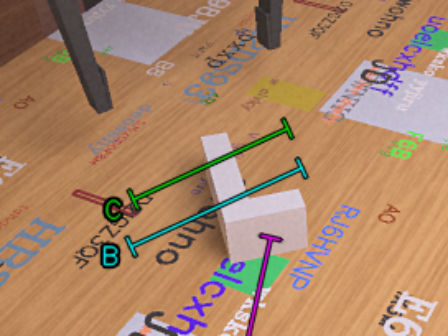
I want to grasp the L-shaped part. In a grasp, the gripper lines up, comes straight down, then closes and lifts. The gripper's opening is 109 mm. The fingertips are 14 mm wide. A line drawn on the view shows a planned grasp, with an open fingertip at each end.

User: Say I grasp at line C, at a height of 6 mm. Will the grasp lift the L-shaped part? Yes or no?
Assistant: No
